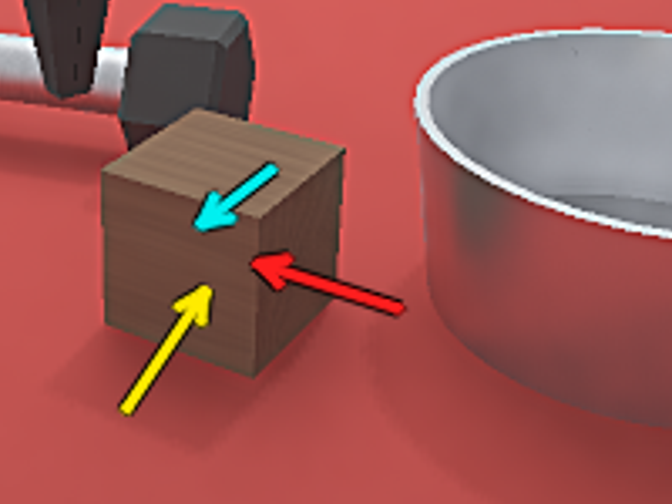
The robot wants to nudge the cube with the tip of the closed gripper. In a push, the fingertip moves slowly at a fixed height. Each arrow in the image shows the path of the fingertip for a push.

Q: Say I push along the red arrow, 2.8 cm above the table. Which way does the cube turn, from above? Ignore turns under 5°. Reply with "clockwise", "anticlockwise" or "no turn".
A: clockwise
